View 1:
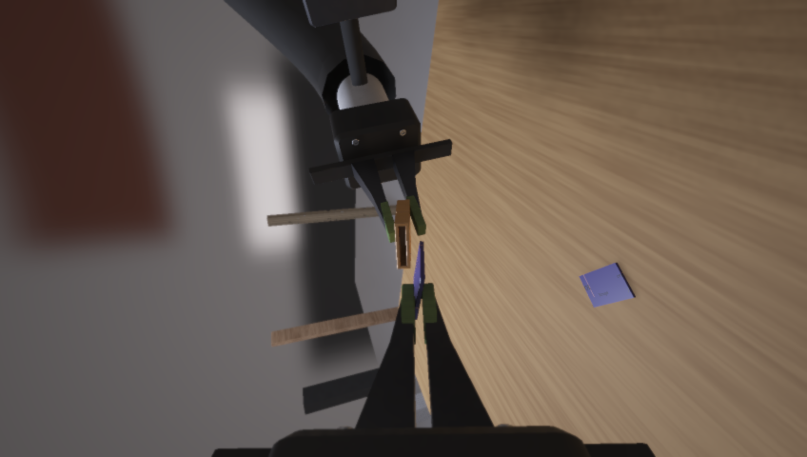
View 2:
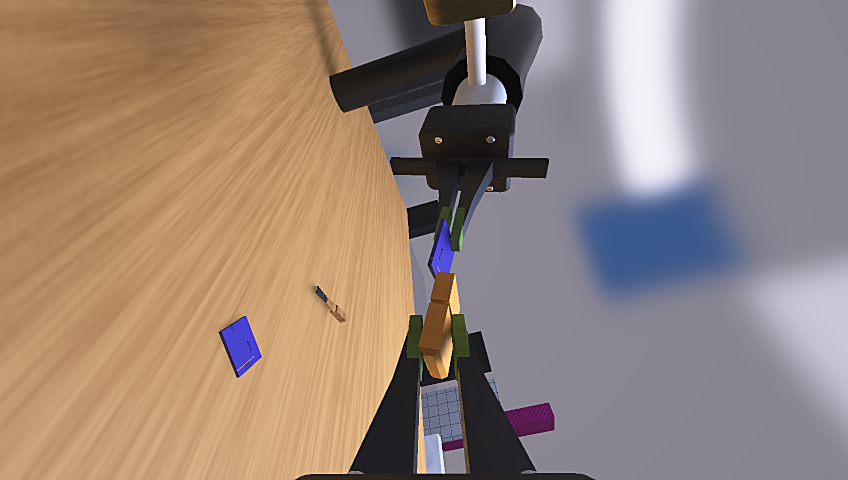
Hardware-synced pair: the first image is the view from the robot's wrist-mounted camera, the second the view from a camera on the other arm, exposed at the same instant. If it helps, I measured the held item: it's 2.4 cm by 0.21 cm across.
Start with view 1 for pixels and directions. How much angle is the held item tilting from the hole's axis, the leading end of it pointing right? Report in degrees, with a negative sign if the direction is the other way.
+1

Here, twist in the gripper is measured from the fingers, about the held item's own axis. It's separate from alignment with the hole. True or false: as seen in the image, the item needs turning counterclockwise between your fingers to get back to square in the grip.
True

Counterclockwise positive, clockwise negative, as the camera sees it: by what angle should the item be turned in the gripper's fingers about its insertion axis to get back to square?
10°

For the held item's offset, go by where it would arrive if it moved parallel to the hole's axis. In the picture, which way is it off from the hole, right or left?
right

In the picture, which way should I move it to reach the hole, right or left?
left

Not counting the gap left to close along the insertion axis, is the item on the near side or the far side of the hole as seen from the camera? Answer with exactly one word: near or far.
far

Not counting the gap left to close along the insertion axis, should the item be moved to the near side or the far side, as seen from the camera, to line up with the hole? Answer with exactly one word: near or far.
near

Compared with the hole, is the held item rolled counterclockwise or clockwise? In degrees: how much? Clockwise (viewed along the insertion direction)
clockwise, 9°

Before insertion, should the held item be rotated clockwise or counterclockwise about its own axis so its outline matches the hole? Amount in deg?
counterclockwise, 9°
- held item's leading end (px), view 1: (418, 260)
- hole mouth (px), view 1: (402, 247)
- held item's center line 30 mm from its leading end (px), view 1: (418, 297)
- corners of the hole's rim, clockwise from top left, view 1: (398, 226), (405, 226), (407, 266), (400, 266)
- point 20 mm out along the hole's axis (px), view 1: (401, 267)
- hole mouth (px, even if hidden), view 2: (449, 290)
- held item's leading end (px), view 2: (436, 280)
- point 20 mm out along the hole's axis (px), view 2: (456, 256)
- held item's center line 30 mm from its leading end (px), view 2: (448, 236)
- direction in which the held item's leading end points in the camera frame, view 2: [-0.25, 0.75, -0.62]
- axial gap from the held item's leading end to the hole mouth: 7.3 mm
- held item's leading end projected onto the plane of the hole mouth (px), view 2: (433, 292)
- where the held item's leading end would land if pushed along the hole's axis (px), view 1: (418, 252)

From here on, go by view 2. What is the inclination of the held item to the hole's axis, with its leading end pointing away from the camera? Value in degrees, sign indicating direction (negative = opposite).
0
